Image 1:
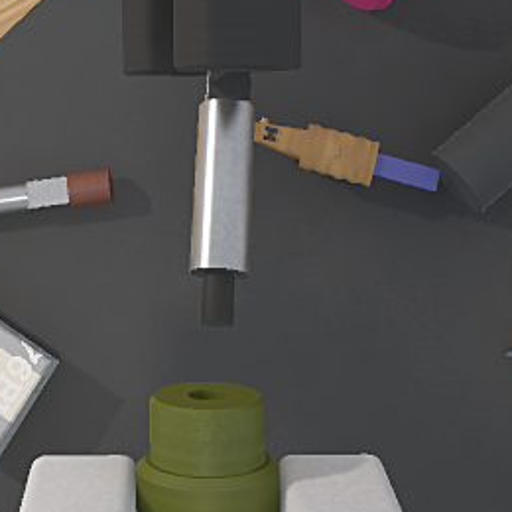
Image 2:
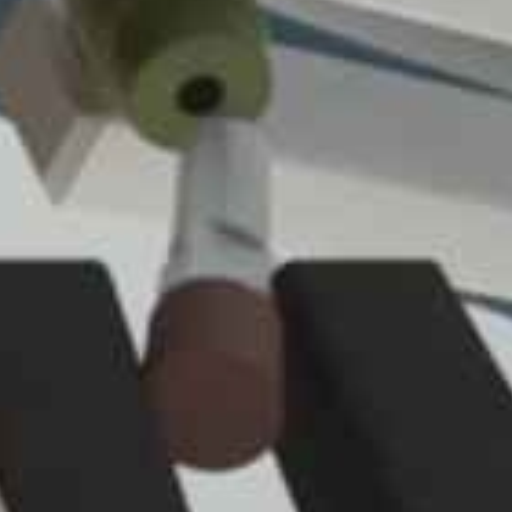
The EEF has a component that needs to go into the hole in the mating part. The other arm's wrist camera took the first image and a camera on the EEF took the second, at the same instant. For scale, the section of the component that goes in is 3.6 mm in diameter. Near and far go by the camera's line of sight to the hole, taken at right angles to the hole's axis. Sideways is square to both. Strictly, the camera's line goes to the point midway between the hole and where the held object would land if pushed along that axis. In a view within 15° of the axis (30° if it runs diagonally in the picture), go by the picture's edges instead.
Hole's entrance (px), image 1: (206, 395)
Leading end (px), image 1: (216, 324)
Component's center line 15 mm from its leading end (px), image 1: (223, 187)
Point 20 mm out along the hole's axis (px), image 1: (204, 202)
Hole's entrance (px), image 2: (200, 96)
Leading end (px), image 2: (225, 131)
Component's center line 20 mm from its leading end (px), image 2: (219, 238)
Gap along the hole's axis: 7 mm
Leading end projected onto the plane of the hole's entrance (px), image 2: (203, 83)
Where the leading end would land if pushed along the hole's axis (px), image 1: (217, 394)

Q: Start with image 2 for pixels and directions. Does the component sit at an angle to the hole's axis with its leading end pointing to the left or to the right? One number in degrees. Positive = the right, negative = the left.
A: 10

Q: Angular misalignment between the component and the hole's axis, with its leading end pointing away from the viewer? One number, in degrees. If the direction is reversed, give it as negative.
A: 18

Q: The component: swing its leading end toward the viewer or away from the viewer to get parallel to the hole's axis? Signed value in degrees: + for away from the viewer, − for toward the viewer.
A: -18

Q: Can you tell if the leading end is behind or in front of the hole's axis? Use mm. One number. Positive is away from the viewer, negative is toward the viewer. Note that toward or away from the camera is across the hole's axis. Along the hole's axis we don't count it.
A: -1
